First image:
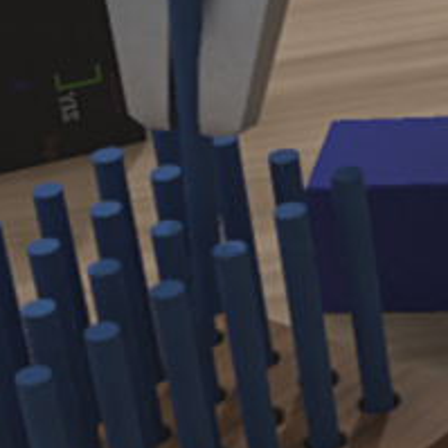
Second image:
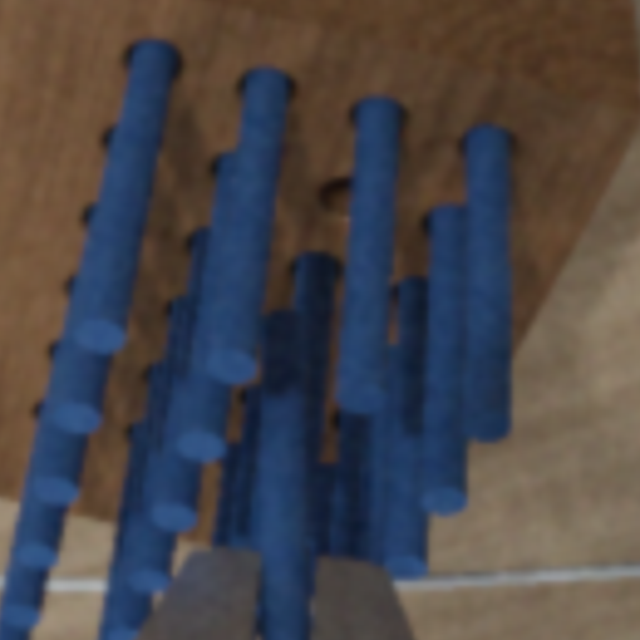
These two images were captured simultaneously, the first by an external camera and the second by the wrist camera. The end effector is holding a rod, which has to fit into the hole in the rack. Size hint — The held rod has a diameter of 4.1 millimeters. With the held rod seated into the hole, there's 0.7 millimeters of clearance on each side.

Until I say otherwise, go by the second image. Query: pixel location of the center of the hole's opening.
(346,198)
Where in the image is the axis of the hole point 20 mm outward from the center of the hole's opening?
(334,350)
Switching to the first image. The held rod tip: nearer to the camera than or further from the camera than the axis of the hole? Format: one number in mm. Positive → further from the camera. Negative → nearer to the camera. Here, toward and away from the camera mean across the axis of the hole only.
2.3
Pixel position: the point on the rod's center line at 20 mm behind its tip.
(199,173)
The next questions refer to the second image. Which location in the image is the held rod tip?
(283,323)
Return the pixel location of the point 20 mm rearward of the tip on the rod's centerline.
(284,494)
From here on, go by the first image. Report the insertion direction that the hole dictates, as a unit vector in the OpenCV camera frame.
[0.13, 0.85, 0.52]
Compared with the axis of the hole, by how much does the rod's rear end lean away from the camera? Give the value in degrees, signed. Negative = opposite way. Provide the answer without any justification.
-2
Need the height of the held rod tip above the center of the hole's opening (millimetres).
16.7
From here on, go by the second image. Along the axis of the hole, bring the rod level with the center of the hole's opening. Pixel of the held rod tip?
(296,199)
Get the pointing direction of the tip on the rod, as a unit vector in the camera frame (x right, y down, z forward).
[0.02, -0.75, 0.66]
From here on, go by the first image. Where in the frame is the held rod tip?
(211,308)
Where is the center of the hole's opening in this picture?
(264,418)
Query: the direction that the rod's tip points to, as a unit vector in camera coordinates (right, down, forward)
[0.05, 0.84, 0.54]
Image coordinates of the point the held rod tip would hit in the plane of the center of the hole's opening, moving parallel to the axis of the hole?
(230,414)
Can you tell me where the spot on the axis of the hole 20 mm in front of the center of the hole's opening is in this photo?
(242,289)
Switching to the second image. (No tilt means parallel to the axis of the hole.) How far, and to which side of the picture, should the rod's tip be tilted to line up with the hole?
5° to the right
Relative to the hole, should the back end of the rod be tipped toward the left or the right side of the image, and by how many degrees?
Toward the left side, 5 degrees
